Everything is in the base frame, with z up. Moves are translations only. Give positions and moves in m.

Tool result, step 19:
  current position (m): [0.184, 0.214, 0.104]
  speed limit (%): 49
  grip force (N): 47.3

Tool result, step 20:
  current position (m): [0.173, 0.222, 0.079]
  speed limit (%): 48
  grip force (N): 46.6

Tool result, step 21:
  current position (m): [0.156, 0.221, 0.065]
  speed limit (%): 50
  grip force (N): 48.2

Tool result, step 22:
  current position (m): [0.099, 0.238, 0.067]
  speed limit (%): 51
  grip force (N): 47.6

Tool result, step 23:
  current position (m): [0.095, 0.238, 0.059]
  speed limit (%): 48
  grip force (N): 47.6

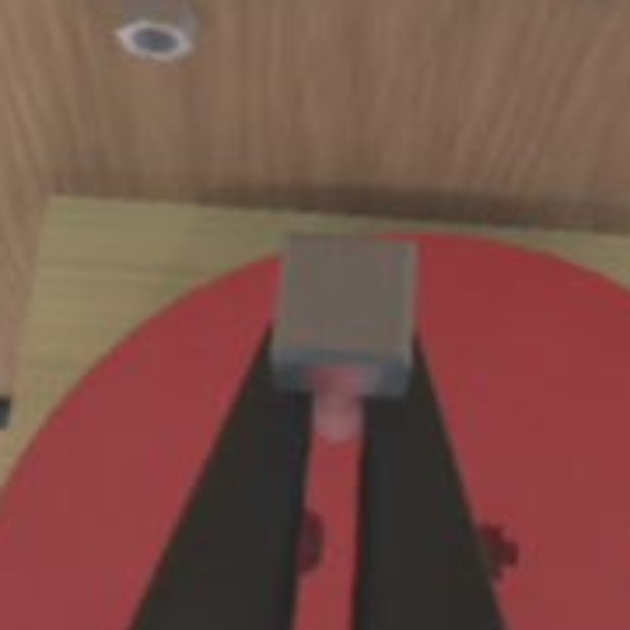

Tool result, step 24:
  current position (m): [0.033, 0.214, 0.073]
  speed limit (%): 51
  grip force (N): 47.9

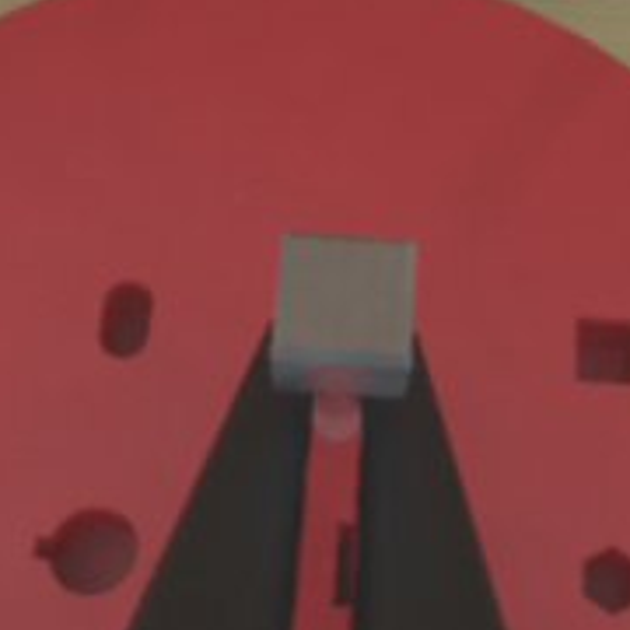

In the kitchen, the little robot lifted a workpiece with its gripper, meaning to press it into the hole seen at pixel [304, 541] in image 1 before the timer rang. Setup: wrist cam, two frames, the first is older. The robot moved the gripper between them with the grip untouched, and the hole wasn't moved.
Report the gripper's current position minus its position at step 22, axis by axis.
[-0.066, -0.024, 0.006]

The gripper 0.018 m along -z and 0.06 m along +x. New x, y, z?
[0.093, 0.214, 0.055]
